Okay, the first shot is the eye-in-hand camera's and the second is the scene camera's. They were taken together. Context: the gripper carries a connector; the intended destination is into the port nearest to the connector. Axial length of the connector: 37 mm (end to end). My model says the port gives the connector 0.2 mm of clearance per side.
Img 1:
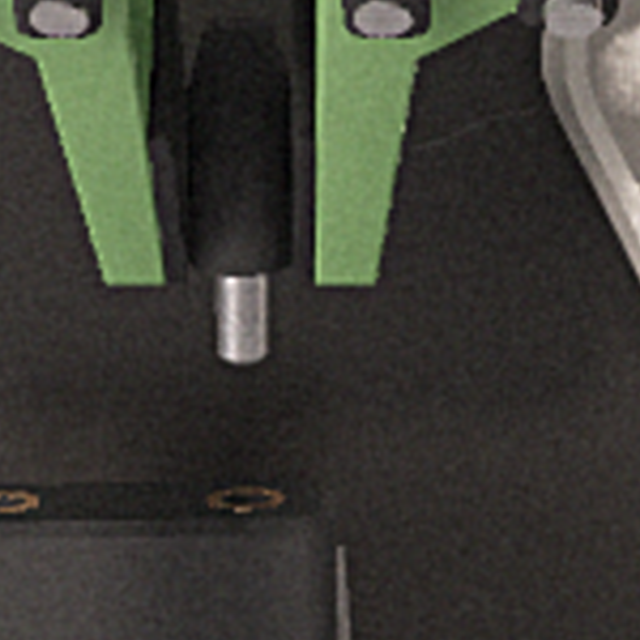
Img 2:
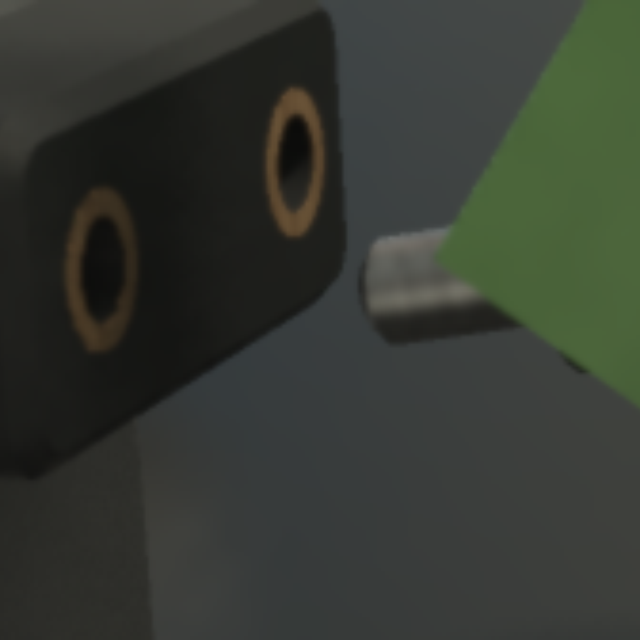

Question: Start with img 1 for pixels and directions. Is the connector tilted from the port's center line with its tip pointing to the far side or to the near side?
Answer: far side
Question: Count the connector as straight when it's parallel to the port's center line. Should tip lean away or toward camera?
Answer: toward
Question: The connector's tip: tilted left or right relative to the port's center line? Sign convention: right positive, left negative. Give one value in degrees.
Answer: -1
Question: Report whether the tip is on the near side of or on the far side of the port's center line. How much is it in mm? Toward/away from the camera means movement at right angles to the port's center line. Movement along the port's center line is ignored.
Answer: far side, 1.0 mm
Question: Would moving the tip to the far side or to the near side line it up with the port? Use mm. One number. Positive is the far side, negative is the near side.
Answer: -1.0
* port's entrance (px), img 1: [246, 498]
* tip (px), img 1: [242, 358]
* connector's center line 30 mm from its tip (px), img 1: [239, 86]
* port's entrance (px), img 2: [102, 269]
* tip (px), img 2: [374, 294]
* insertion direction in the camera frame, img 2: [-0.89, -0.09, 0.45]
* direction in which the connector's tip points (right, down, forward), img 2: [-0.85, 0.05, 0.52]
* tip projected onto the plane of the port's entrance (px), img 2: [104, 288]
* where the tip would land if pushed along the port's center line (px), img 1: [245, 496]
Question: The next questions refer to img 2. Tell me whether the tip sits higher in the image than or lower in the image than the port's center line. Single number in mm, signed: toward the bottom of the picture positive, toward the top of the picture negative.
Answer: 1.0
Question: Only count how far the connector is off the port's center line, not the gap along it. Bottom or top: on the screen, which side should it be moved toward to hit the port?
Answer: top
